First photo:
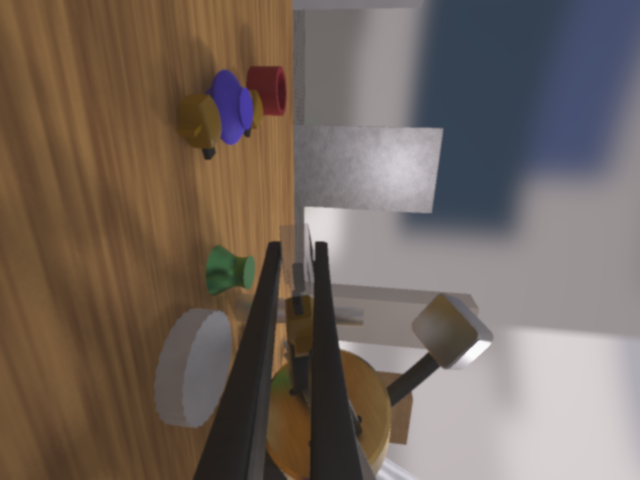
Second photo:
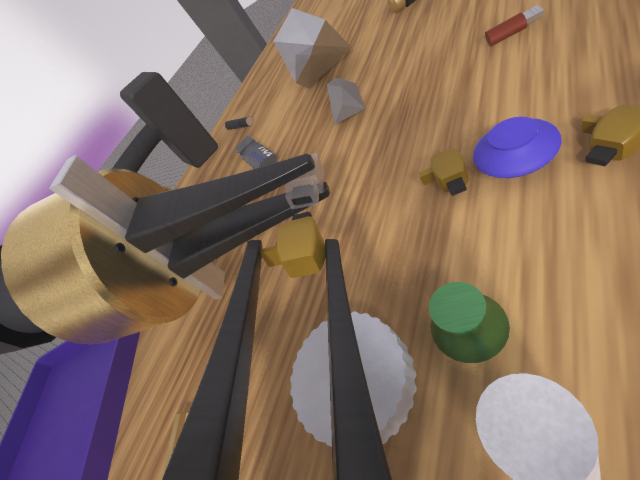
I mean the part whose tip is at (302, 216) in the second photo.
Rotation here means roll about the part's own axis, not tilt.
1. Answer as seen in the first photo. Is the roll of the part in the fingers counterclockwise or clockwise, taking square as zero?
clockwise

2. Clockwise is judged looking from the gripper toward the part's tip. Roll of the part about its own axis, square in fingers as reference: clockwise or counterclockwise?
counterclockwise

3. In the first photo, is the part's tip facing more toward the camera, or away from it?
toward
